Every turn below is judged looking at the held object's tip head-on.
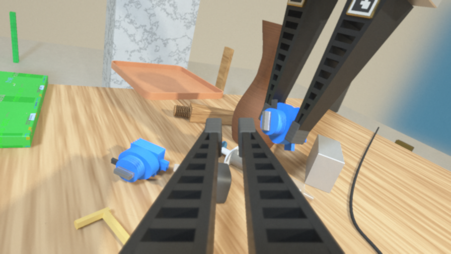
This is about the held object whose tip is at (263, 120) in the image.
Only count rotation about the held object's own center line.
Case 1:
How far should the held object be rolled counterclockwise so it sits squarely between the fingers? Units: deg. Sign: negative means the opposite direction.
-28
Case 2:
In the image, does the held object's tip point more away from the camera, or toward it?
Toward
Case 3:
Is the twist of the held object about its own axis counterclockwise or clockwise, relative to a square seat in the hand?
Counterclockwise
